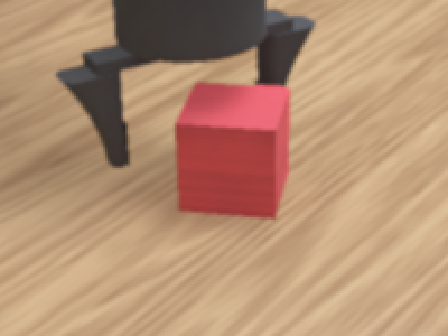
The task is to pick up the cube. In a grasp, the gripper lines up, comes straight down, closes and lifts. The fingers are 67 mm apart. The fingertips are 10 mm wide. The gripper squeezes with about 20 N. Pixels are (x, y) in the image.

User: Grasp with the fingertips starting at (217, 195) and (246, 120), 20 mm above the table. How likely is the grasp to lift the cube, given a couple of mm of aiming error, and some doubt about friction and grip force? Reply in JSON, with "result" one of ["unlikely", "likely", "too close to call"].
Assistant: {"result": "likely"}
